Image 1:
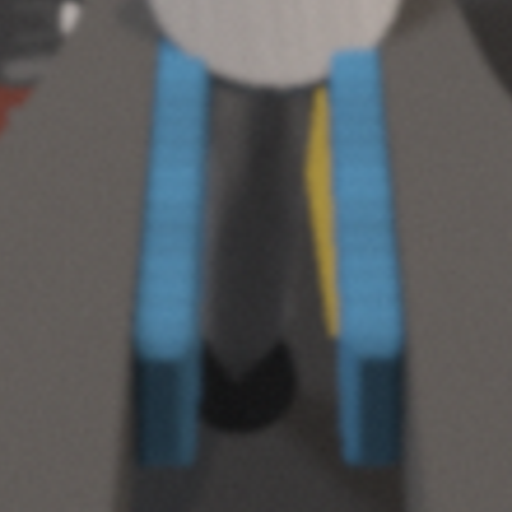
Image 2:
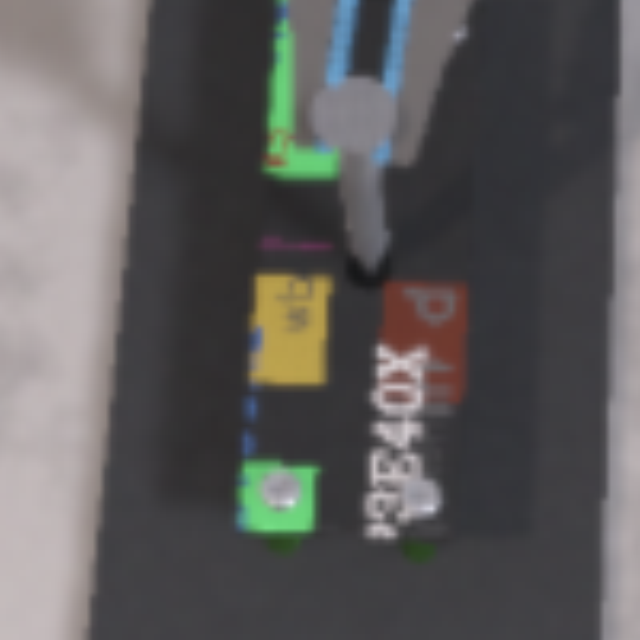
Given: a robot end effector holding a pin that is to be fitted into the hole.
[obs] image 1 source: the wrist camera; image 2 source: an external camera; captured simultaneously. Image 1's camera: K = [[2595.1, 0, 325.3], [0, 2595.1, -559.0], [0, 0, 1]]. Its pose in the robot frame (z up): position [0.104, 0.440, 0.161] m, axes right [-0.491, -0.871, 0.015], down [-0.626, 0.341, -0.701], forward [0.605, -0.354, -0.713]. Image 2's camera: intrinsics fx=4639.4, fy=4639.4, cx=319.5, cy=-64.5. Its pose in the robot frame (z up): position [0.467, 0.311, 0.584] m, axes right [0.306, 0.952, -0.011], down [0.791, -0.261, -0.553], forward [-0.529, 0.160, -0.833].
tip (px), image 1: (236, 373)
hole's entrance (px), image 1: (240, 377)
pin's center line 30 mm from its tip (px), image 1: (262, 101)
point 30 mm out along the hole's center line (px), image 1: (235, 105)
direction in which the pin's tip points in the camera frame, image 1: [-0.07, 0.70, 0.71]
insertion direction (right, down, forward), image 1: [-0.02, 0.70, 0.71]
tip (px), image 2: (370, 269)
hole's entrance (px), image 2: (369, 268)
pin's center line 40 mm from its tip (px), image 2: (354, 118)
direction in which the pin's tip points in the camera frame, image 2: [0.06, 0.56, 0.83]
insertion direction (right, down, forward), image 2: [0.01, 0.55, 0.83]
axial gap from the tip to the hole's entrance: 0 mm
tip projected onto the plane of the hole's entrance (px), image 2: (370, 270)
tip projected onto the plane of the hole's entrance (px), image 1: (236, 374)
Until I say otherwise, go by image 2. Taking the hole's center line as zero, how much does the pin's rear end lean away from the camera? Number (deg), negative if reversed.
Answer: 1
